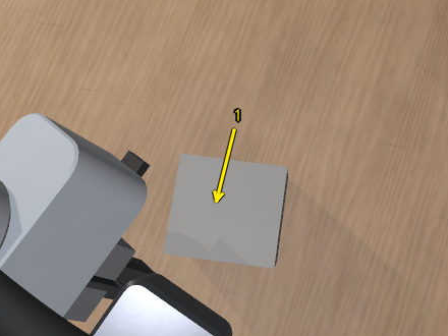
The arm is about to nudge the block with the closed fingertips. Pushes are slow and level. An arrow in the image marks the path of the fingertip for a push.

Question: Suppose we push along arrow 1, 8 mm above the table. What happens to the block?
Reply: It slides, and turns counterclockwise by about 40° (seen from above).
